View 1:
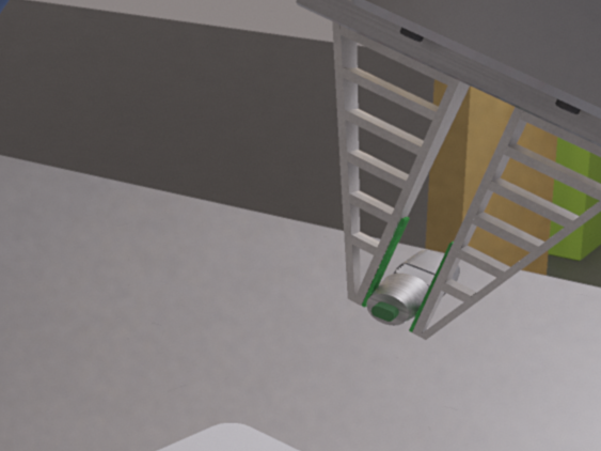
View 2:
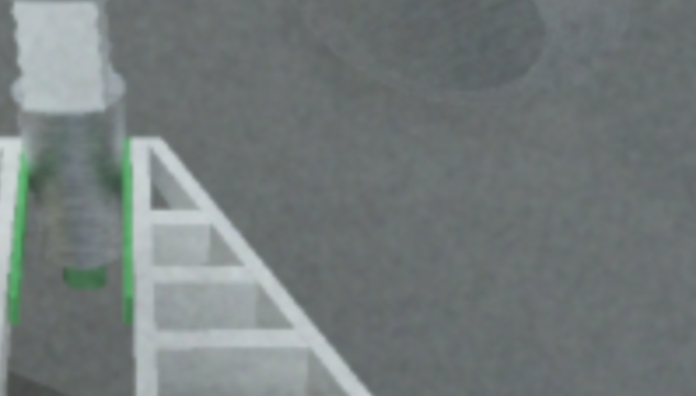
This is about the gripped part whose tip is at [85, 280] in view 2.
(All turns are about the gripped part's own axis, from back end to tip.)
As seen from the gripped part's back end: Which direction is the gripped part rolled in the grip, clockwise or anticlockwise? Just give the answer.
Clockwise

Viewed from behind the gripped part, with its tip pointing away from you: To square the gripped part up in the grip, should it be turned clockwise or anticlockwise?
Anticlockwise

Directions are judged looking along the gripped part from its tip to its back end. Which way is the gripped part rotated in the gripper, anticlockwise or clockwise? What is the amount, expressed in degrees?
Anticlockwise, 5°
